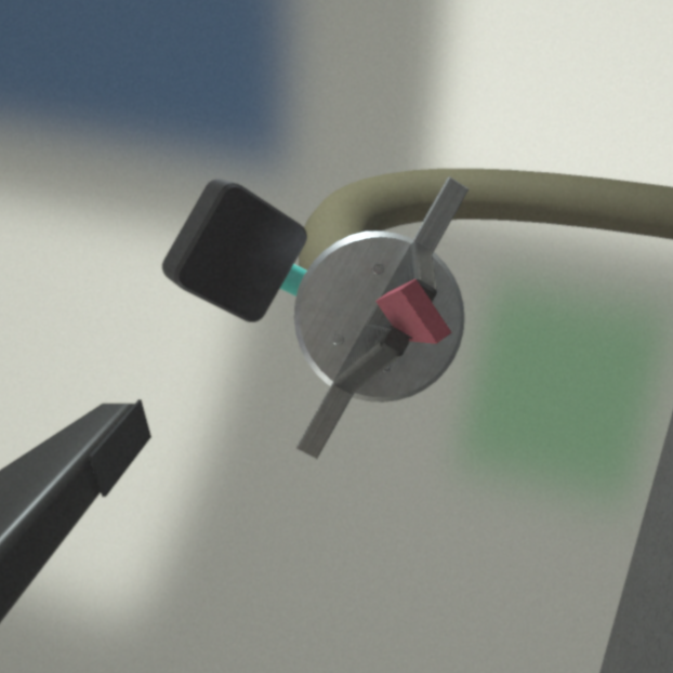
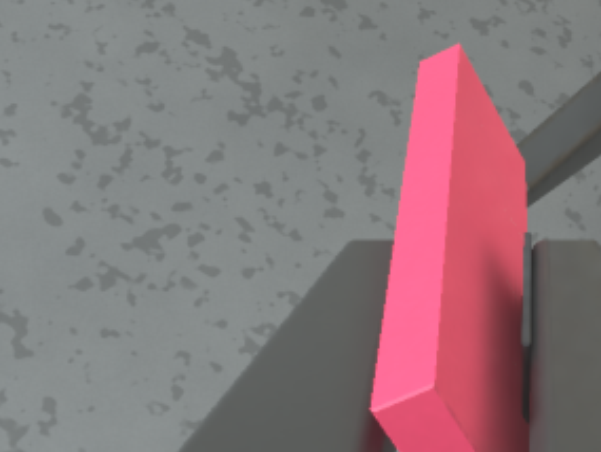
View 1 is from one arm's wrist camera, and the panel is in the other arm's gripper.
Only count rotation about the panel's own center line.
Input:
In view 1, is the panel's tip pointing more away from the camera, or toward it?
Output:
Toward
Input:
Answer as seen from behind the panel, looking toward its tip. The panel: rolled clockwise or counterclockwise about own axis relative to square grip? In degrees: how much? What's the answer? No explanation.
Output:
26° counterclockwise
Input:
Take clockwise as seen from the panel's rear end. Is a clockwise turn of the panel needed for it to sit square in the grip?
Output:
Yes
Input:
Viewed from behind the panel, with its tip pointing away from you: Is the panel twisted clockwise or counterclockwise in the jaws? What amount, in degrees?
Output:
26° counterclockwise
